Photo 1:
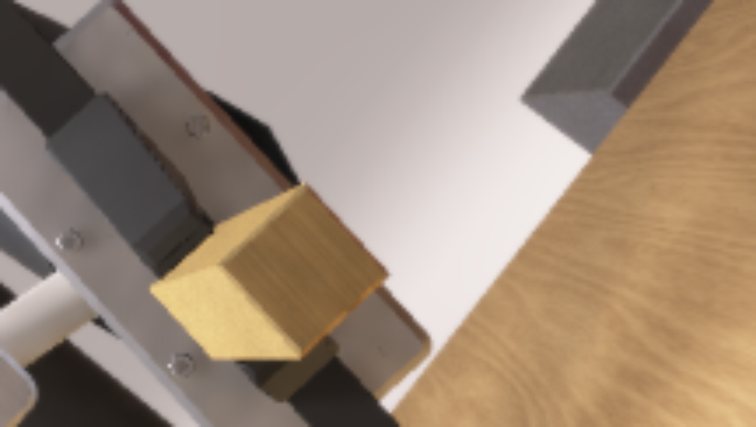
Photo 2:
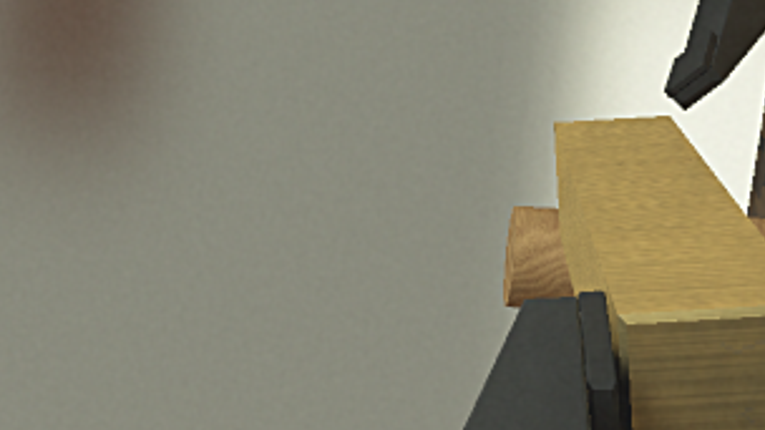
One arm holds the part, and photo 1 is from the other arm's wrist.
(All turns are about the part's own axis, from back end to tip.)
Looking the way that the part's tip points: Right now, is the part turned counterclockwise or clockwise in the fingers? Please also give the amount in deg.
0°
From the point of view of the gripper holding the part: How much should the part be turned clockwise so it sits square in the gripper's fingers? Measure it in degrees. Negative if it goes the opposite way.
0
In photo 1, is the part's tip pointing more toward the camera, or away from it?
toward
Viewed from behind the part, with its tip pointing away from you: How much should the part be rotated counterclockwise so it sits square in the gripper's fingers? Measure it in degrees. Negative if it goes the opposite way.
0
